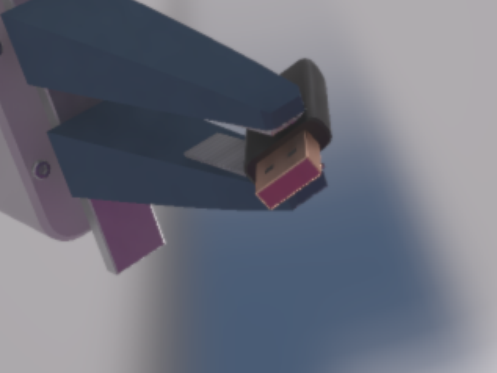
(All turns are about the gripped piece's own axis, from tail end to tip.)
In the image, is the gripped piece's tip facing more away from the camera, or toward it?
Toward
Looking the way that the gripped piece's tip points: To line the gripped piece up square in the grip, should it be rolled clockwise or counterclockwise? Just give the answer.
Counterclockwise
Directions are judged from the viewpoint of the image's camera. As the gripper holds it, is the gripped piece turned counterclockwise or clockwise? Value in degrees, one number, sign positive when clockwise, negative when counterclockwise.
-23
